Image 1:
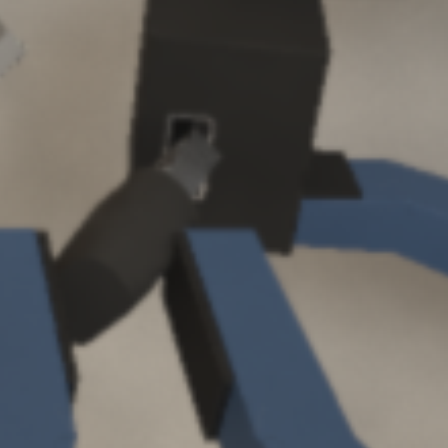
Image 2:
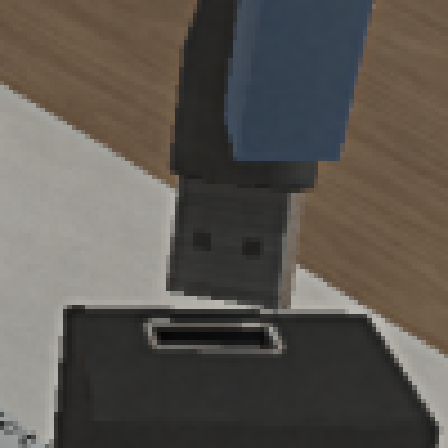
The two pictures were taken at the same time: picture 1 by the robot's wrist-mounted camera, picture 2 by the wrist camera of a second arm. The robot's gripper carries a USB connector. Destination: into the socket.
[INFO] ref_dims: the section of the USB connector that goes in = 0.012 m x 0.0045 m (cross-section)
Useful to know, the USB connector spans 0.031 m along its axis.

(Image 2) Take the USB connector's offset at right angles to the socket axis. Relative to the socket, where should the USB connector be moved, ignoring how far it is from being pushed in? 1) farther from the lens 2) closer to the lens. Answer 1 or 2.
2
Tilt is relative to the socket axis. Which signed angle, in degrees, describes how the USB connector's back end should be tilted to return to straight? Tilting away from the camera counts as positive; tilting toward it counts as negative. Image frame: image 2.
-21°
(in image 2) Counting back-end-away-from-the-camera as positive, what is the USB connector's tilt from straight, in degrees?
21 degrees
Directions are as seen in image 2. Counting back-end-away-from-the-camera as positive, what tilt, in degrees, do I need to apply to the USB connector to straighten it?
-21 degrees
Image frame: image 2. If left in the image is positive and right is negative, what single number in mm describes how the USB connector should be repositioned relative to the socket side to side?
+0.9 mm
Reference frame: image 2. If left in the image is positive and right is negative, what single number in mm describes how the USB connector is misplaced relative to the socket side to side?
-0.9 mm
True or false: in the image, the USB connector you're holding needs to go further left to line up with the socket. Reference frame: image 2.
True
